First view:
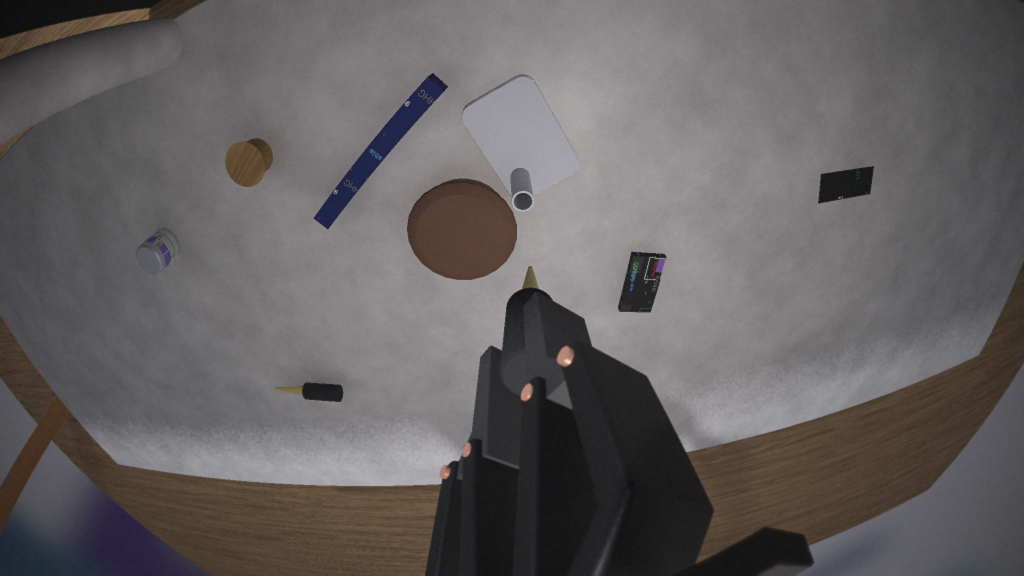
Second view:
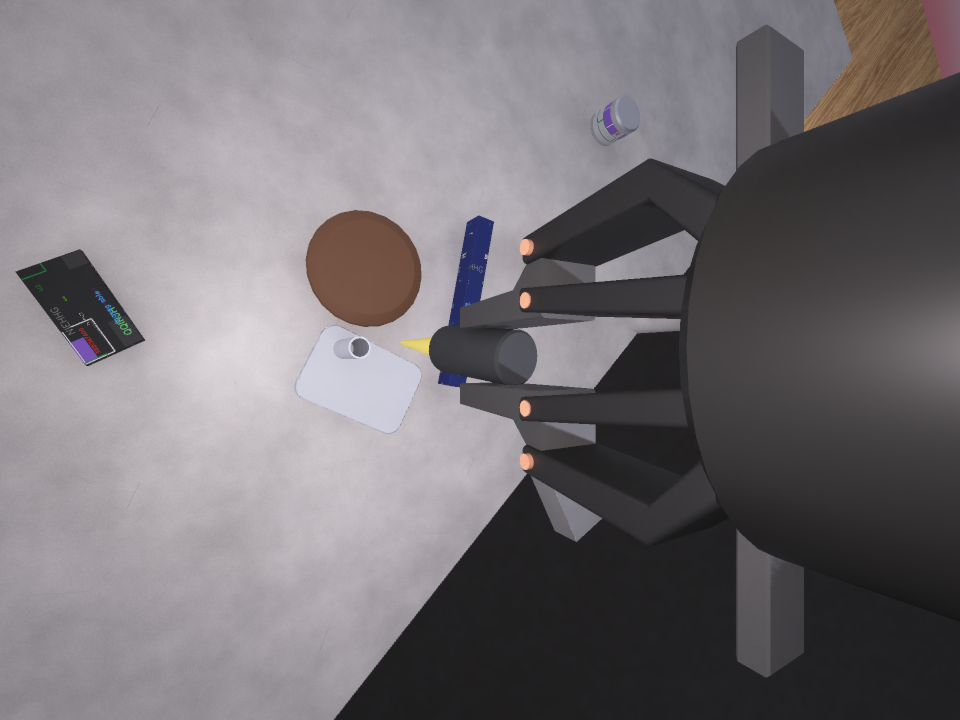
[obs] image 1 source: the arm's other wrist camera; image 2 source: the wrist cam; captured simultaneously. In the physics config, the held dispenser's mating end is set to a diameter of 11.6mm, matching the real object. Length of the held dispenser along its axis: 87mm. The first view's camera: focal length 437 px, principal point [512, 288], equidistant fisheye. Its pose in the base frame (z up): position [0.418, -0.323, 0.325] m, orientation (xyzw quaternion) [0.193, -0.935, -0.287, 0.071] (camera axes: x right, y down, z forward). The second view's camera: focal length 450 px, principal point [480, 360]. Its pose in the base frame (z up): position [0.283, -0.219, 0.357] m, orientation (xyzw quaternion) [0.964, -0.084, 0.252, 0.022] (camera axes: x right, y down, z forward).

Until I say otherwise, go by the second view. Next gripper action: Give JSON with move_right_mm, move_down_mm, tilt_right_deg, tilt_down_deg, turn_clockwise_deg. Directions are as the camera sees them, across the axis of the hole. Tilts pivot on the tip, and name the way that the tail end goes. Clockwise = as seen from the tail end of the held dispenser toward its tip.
{"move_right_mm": 0.1, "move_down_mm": 0.2, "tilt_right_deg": -8, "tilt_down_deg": -5, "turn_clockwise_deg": 0}
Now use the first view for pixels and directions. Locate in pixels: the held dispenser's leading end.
[530, 267]
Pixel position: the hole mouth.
[523, 201]
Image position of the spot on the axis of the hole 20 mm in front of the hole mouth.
[524, 214]
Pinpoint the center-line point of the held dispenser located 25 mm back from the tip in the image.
[530, 290]
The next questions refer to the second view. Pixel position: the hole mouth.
[359, 347]
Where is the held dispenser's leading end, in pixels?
[402, 342]
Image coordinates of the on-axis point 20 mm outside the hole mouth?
[368, 346]
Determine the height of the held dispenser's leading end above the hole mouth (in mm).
83.2 mm
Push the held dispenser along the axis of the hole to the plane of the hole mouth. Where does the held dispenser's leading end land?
[359, 347]
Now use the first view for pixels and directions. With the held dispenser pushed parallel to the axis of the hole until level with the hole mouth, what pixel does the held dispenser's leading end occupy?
[522, 201]
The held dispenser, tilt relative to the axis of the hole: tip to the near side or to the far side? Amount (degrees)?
far side, 9 degrees
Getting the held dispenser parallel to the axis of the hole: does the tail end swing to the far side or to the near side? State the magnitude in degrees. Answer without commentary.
far side, 9 degrees
